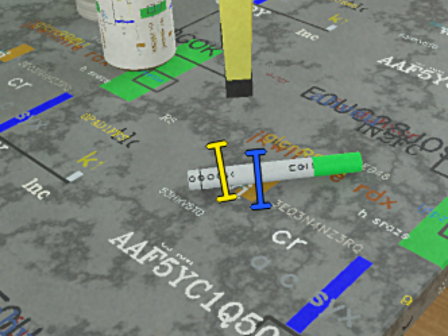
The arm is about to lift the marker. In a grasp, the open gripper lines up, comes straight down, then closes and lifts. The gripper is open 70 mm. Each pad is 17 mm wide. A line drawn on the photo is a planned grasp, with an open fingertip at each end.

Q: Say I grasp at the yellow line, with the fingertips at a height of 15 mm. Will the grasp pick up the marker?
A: No.
